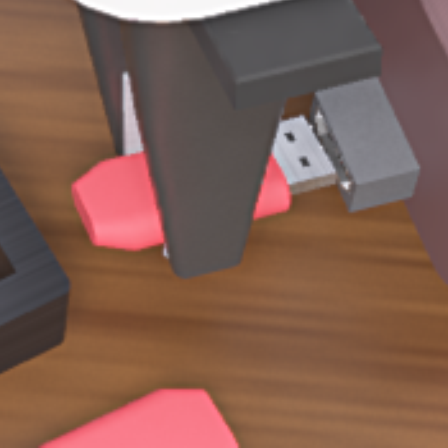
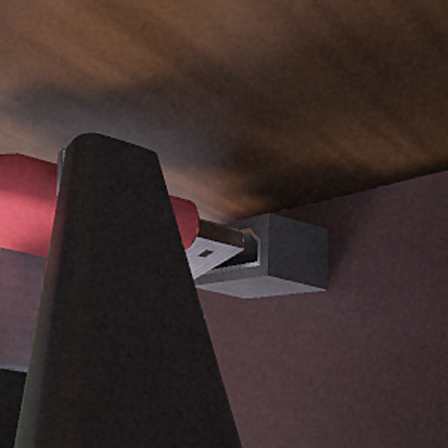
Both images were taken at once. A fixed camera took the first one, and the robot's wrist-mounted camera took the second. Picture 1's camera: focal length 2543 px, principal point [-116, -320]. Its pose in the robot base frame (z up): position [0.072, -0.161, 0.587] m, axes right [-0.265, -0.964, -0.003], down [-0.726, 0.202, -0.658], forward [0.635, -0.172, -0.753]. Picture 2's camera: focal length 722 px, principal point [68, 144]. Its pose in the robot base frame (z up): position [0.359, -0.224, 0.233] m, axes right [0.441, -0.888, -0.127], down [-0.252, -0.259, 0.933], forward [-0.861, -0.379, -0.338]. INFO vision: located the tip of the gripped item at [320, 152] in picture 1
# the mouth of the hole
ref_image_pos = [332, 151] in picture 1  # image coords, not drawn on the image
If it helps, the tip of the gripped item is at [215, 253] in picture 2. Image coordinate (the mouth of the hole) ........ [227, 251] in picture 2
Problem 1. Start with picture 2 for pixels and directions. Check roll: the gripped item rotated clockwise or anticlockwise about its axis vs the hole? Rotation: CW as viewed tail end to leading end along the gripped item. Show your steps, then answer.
Across its leading end, its midline runs from [213, 240] to [216, 266]
Matched to the hole, that would run from [216, 239] to [214, 267]
So it's rolled about 15° anticlockwise
=> anticlockwise
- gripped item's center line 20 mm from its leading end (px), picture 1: [210, 181]
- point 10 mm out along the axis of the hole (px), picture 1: [277, 165]
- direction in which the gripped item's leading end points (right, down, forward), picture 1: [0.96, -0.21, 0.18]
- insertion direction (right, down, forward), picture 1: [0.96, -0.20, 0.17]
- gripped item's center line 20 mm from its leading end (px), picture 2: [101, 225]
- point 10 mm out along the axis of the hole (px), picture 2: [173, 238]
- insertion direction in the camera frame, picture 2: [0.89, 0.26, 0.38]
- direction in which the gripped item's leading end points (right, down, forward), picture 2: [0.89, 0.26, 0.37]
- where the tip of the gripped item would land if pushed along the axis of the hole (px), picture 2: [227, 256]
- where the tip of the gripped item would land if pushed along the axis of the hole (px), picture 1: [332, 149]
